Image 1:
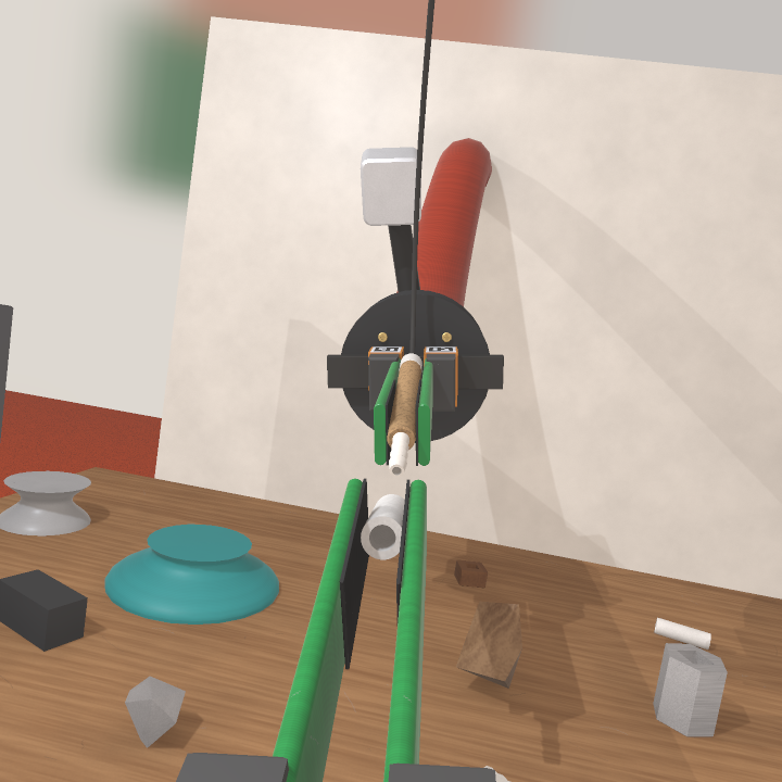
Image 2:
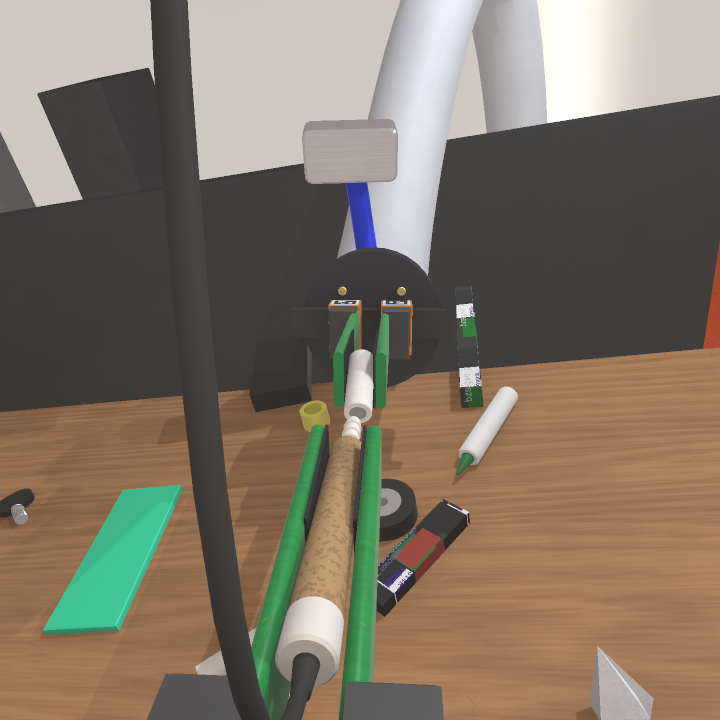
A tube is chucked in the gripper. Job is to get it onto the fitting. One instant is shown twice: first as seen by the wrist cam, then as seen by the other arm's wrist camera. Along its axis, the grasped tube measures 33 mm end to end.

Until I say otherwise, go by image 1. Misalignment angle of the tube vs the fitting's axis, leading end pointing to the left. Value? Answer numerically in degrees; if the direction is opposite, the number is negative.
-3
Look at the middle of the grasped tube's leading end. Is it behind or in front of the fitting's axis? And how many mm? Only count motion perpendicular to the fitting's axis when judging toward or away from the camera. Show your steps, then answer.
Image 1: leading end at (392, 511), fitting at (396, 470)
Image 2: leading end at (357, 413), fitting at (353, 422)
Let g be the gap along the axis, d the offset away from image 1's camera, and s the offset to the right in image 1
s ≈ 0.3 mm
In image 1 it looks 12.0 mm out along the axis: 0.49 g + 0.87 d = 12.0
In image 2 it looks 3.6 mm out along the axis: 0.37 g - 0.88 d - 0.3 s = 3.6
Solving: g = 18.3 mm, d = 3.5 mm
Answer: Behind, 3.5 mm
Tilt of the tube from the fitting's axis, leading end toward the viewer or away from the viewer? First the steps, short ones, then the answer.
If it were straight, the tube would be seen about 33° from end-on
It's seen about 12° from end-on
Its back end leans 33 - 12 = 21° toward the viewer, so its leading end points away from the viewer
Answer: Away
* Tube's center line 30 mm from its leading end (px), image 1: (383, 535)
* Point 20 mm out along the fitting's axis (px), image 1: (392, 504)
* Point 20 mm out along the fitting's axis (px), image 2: (357, 402)
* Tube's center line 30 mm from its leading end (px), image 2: (361, 364)
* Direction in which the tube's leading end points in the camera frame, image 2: [-0.05, 0.60, -0.80]
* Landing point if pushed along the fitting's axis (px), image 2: (354, 432)
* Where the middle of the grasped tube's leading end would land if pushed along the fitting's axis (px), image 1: (396, 480)
